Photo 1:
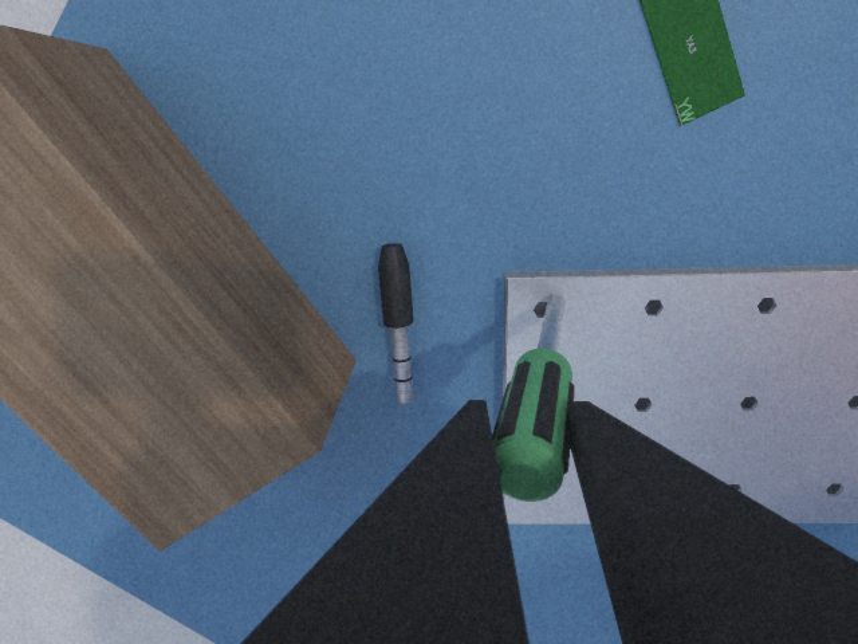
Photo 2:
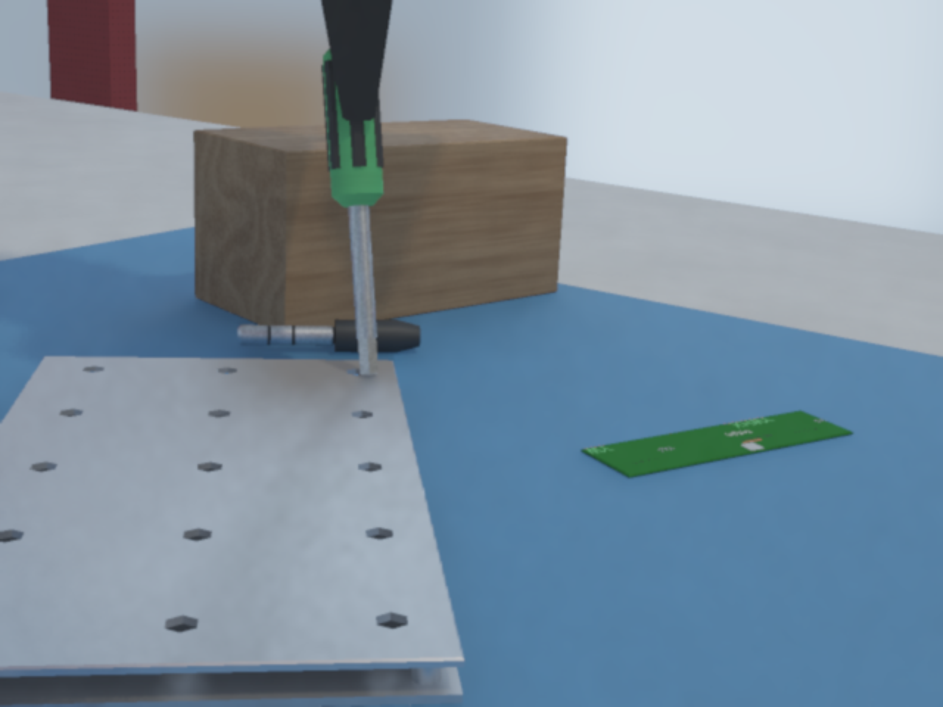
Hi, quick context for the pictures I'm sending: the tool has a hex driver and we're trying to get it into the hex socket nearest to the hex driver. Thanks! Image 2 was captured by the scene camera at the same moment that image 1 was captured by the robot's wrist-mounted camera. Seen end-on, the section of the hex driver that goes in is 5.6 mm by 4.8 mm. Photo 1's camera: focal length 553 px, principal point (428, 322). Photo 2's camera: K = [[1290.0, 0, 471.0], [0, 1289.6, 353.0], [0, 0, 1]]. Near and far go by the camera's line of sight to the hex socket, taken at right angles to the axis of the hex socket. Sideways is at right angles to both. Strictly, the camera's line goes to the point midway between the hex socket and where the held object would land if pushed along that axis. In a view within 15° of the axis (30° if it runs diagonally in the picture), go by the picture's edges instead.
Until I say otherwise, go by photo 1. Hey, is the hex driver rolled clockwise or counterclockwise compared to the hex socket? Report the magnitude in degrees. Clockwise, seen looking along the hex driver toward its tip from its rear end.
Clockwise, 1 deg
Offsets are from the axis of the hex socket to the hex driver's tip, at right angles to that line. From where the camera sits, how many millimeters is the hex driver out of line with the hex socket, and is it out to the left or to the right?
5.3 mm, to the right
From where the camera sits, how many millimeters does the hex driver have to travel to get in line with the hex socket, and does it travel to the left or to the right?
5.3 mm, to the left
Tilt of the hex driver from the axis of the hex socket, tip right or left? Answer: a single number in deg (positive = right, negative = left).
14
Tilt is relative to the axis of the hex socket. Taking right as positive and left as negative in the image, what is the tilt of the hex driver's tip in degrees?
14°
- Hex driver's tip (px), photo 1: (556, 300)
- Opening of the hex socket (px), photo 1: (542, 309)
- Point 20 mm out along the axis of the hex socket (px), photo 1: (553, 331)
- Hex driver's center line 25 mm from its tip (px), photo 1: (550, 332)
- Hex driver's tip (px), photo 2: (369, 374)
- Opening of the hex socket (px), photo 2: (356, 371)
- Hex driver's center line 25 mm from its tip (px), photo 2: (363, 283)
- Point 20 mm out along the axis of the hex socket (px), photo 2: (358, 302)
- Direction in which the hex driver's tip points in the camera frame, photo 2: [0.06, 1.00, 0.05]
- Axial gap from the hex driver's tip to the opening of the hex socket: 0.7 mm
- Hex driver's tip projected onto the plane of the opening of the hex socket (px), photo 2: (369, 376)
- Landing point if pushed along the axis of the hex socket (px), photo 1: (556, 300)
